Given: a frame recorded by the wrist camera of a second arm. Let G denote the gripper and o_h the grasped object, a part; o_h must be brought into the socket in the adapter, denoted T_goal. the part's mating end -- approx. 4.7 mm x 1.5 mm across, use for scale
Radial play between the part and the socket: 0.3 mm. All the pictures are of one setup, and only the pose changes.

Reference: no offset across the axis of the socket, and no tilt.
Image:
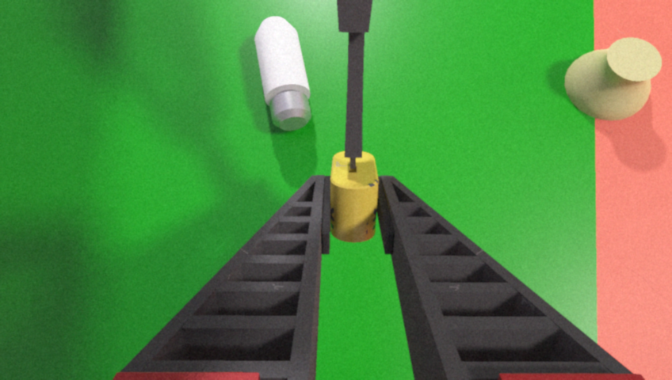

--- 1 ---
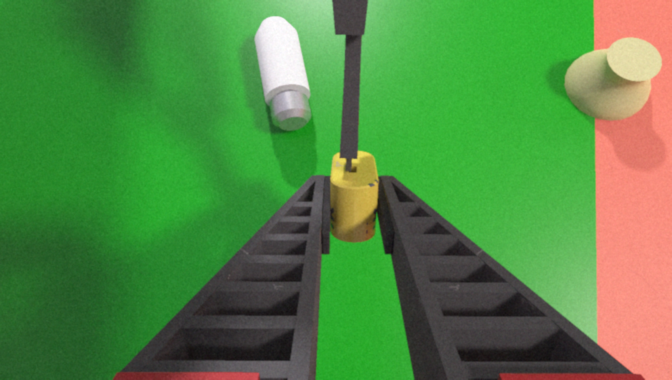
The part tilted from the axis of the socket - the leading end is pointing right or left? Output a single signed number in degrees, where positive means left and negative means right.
1

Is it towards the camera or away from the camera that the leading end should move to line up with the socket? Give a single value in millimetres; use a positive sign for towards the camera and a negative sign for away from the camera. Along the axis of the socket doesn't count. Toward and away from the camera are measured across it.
-1
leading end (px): (348, 169)

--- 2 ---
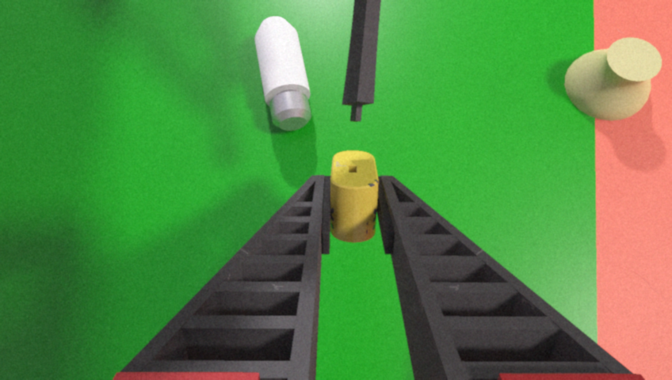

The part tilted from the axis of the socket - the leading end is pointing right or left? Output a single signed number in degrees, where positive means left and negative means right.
4

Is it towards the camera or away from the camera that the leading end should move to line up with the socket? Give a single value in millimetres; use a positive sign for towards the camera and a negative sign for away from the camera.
3

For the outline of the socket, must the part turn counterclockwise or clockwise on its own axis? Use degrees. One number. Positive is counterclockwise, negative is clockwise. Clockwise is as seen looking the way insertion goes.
-18
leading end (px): (355, 121)

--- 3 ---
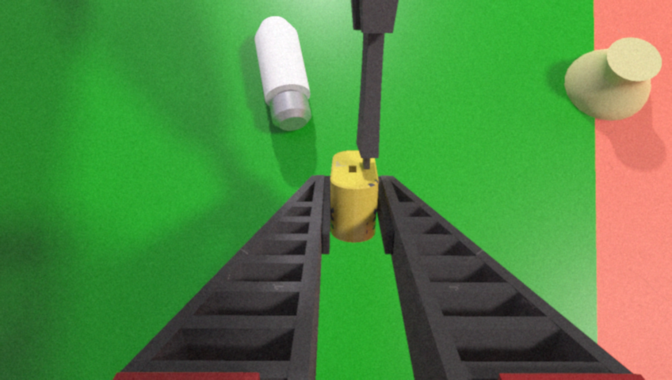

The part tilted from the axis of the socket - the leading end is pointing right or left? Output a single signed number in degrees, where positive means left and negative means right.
1
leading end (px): (365, 166)

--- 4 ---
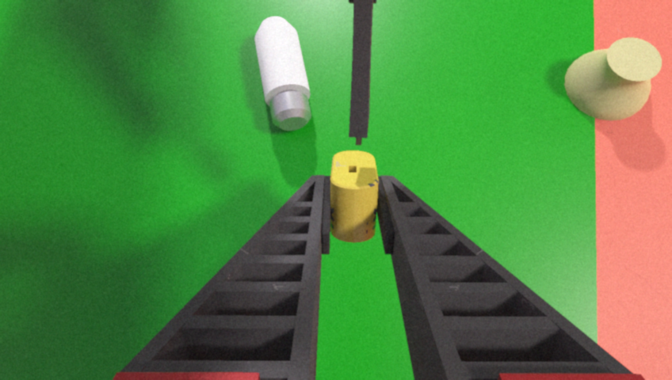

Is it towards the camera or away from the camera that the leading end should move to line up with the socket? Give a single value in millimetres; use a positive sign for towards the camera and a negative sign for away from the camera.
-1

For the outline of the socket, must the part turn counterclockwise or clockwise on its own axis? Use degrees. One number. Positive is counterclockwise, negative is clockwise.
4
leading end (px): (359, 141)

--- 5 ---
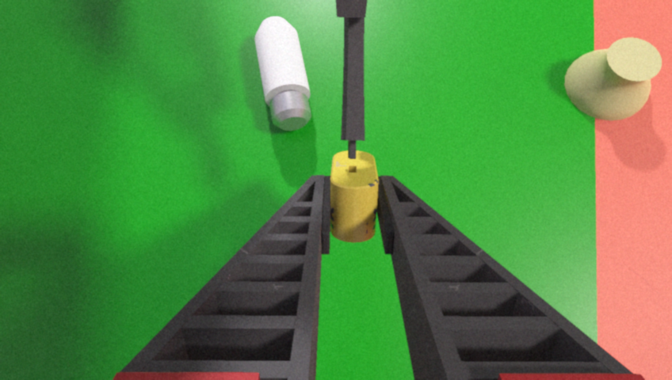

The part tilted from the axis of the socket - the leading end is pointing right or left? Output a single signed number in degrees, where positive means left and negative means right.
-1

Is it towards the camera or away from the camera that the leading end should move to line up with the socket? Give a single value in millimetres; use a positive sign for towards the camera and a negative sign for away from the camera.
-6

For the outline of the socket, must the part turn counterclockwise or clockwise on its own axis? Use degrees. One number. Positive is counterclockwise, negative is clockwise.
-6
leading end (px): (351, 158)

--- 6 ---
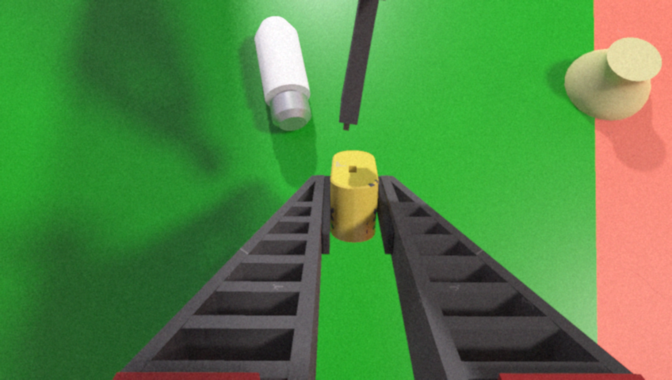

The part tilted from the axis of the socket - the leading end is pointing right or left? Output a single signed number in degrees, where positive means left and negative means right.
8

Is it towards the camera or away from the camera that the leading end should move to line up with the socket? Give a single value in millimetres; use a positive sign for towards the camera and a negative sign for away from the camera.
0

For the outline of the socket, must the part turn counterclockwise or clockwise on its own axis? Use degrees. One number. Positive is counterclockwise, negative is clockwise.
0
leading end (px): (346, 125)

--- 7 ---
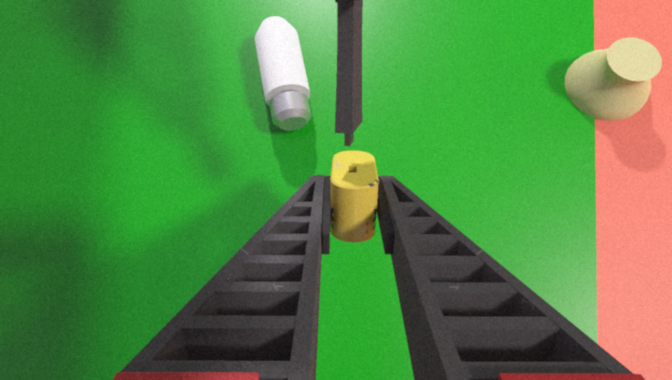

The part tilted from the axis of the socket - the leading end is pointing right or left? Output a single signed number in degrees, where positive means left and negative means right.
-1

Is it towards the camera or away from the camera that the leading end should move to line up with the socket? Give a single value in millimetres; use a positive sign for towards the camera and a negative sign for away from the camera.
0

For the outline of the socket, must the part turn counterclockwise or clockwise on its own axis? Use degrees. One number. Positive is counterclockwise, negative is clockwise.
13
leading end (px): (349, 143)
